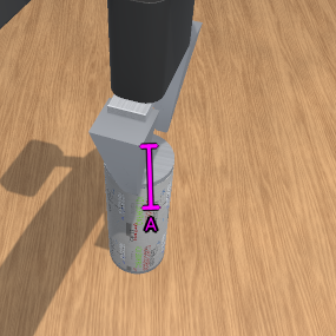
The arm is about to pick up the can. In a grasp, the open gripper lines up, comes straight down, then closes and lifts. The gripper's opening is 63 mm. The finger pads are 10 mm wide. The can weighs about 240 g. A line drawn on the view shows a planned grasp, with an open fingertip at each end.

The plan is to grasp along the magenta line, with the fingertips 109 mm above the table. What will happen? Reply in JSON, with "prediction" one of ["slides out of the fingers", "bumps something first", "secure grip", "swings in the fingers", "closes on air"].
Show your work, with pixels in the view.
Open fingertips: (150, 207) and (148, 146)
Way in: clear.
The fingers overlap it by 25 mm from their tips.
Width at the pads: 52 mm
Once gripped, the pads press on it about 5° from head-on.
Weight: about 240 g
Center of mass: (137, 208), 9 mm horizontally from the middle of where it's gripped
The pads can hold that.
Answer: {"prediction": "secure grip"}
